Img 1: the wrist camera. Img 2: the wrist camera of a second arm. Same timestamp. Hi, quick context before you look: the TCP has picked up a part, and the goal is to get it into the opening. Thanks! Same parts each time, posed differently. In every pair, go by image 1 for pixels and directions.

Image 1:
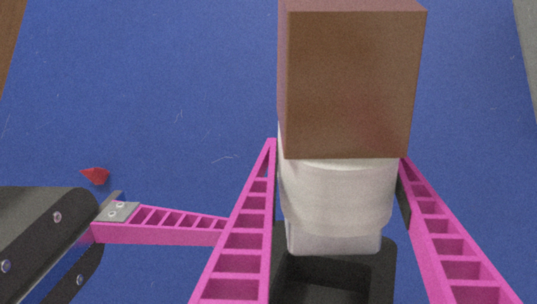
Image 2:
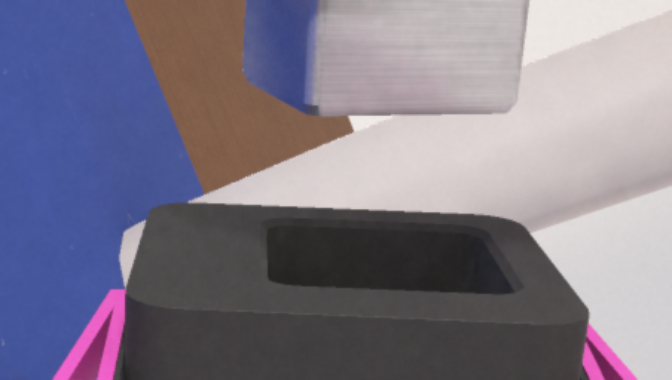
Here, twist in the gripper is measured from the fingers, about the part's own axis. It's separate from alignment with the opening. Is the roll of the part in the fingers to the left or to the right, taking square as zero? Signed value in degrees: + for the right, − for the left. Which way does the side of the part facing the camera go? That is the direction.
4.5
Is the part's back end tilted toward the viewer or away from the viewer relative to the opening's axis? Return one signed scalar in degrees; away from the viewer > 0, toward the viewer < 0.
0.0
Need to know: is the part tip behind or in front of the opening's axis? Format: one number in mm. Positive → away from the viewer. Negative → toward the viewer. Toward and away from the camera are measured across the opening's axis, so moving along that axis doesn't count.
3.1
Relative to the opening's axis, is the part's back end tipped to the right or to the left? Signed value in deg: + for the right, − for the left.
0.0
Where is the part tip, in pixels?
x=328, y=228
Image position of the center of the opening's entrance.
x=322, y=284
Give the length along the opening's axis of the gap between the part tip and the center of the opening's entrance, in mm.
21.7

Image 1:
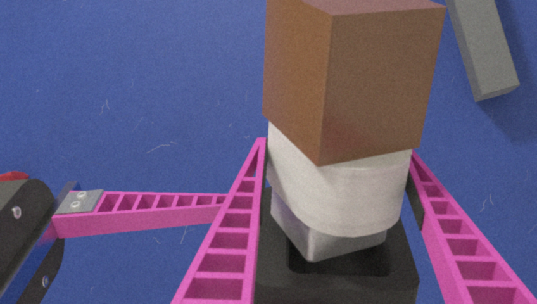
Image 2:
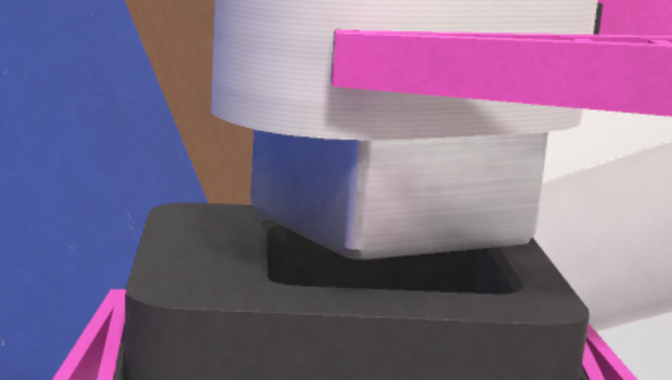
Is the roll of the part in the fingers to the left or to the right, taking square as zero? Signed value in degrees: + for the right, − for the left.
26.4
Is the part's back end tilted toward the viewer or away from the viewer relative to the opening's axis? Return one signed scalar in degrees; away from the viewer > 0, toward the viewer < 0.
0.2
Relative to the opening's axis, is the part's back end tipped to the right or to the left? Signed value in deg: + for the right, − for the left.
1.3
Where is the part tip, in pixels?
x=325, y=228
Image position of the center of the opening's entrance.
x=336, y=241
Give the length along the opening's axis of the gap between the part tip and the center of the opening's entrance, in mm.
4.9

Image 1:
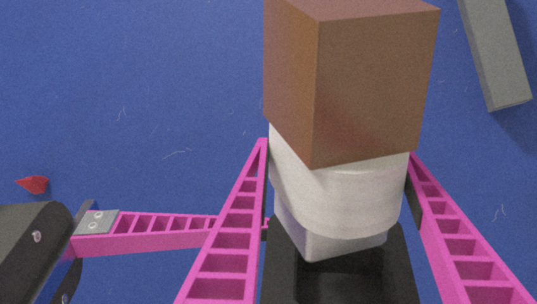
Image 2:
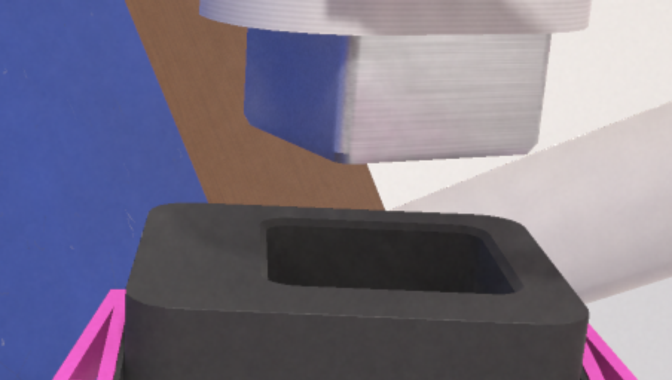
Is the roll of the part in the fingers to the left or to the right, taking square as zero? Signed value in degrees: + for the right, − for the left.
22.6
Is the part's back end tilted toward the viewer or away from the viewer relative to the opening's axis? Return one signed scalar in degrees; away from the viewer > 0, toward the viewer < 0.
0.1
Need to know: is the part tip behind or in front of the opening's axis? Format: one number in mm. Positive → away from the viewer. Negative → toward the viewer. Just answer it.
1.2
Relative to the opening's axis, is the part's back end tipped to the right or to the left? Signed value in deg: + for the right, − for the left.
0.3
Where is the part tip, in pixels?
x=327, y=228
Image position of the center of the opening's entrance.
x=343, y=272
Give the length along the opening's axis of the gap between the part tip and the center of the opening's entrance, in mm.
17.4

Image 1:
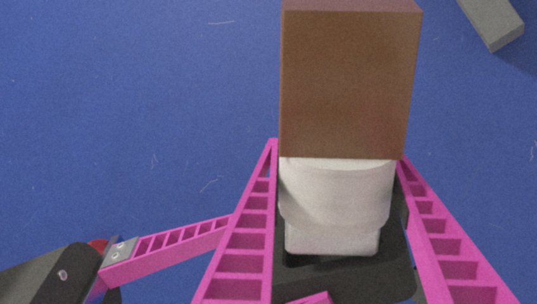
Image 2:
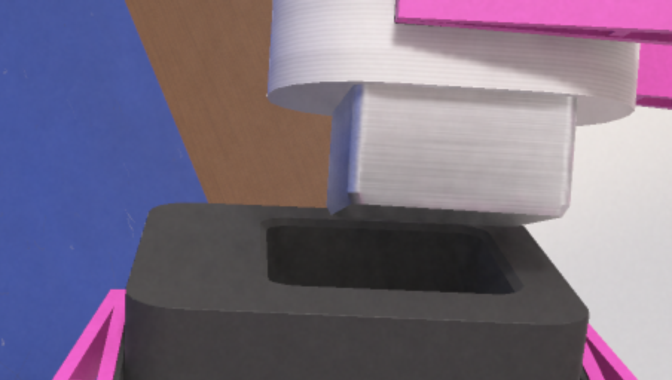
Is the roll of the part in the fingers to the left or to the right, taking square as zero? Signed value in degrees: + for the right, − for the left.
0.0
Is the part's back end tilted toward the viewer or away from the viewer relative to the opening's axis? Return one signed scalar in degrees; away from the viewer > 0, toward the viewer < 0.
-3.7
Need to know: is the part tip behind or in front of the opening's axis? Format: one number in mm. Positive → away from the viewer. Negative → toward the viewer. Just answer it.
-7.4
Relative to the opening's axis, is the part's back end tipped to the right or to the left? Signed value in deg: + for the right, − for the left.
17.7
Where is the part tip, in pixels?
x=328, y=228
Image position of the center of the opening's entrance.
x=330, y=229
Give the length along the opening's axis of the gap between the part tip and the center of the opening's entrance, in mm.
5.4

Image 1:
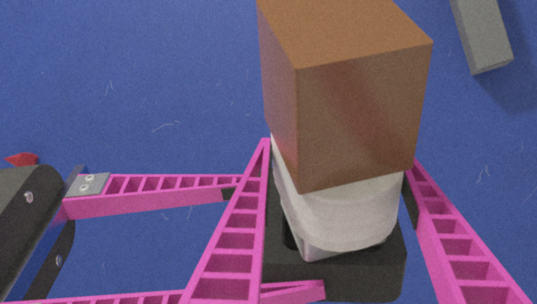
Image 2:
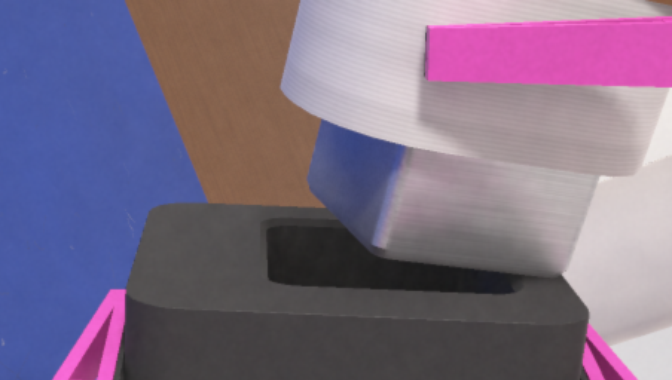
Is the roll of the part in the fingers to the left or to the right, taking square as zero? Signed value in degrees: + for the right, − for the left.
17.1
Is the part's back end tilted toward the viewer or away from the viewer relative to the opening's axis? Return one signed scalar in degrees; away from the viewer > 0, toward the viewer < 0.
-10.3
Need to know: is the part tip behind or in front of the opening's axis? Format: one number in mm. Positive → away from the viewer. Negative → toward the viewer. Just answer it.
-6.2
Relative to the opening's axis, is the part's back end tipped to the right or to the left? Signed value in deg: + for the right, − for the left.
-1.3
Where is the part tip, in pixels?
x=331, y=222
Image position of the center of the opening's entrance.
x=330, y=219
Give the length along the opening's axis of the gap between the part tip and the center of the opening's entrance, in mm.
3.4
